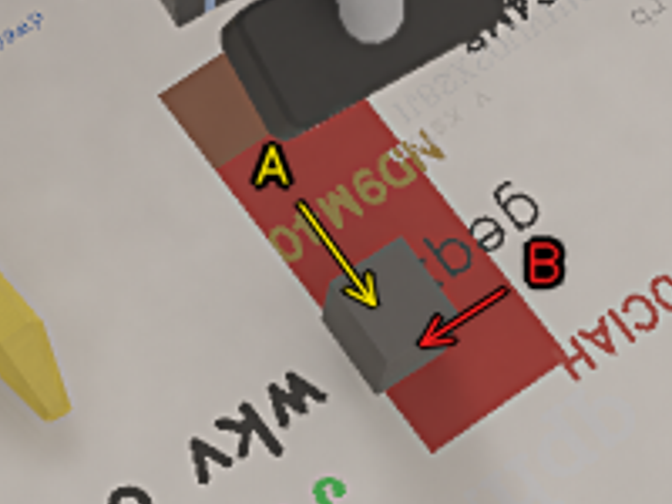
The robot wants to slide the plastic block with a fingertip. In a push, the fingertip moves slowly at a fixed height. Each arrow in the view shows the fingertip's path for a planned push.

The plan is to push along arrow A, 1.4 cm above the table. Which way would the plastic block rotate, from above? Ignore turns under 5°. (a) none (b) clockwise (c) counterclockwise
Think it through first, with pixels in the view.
The push goes from [300, 204] to [373, 304].
In the view, it goes mostly down.
The center of mass is at [388, 317]. Projected to the push's height, it's at [387, 322].
The push's line passes through the center of mass.
Pushing down, through the center of mass, slides it with almost no turn.
Answer: a
